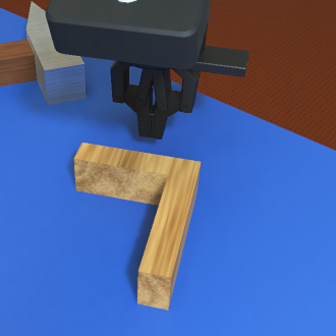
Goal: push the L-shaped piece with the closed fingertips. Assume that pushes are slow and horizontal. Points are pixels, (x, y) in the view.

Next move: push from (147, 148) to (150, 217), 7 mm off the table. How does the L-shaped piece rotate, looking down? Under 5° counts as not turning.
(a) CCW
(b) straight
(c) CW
b

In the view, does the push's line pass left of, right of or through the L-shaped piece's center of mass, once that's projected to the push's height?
Through it

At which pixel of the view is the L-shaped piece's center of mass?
(151, 205)

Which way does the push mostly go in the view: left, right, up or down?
down
